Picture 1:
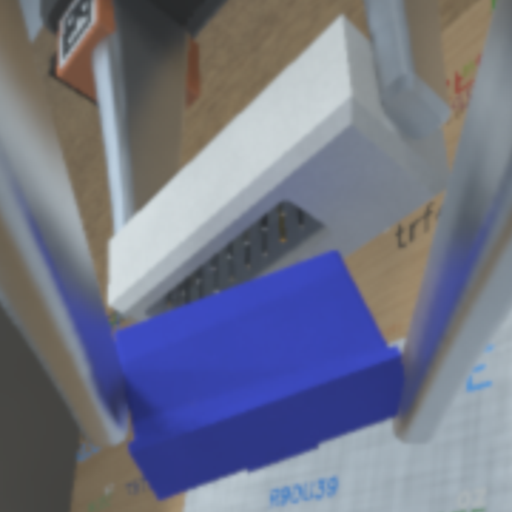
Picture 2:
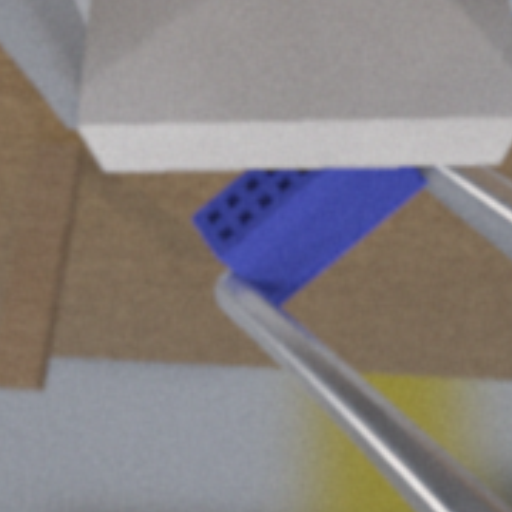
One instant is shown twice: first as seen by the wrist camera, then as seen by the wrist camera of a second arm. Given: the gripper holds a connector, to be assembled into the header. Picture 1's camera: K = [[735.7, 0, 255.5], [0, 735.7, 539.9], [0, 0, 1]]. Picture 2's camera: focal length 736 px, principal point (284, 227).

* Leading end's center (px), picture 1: (233, 317)
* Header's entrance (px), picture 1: (231, 275)
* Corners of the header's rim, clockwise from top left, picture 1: (141, 313), (285, 197), (335, 231), (189, 335)
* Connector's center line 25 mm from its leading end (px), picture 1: (271, 428)
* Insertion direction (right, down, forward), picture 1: [-0.05, -0.95, 0.30]
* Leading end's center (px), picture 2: (287, 168)
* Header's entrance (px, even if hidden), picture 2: (258, 113)
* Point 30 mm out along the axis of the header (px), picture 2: (267, 188)
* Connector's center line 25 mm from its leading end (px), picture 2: (334, 225)
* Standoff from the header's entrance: 12.1 mm
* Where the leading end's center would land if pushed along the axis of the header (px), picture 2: (285, 135)
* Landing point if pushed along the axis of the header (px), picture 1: (230, 253)
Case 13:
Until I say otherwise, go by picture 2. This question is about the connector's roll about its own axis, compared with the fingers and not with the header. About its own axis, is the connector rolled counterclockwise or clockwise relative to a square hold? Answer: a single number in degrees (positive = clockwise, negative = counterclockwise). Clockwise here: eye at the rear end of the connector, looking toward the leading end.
-14
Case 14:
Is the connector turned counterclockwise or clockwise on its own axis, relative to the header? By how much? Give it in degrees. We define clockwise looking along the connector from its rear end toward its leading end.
Clockwise, 35°
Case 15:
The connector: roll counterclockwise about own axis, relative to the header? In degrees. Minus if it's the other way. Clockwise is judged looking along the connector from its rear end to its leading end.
-35
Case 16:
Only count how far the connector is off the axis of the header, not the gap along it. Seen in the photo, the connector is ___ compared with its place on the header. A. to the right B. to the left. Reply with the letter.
A
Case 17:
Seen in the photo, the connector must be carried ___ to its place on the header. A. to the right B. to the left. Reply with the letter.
B
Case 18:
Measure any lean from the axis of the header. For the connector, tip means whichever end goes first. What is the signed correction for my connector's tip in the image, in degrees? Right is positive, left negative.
20°
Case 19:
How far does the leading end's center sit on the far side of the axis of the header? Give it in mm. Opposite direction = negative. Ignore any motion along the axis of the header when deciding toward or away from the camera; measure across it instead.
-4.2
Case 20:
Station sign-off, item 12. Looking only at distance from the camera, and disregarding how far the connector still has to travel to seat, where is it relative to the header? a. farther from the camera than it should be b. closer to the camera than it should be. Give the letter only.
b
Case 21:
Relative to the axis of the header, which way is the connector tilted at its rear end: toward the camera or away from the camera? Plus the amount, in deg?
Toward, 6°
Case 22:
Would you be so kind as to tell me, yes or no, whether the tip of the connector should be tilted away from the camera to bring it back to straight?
No
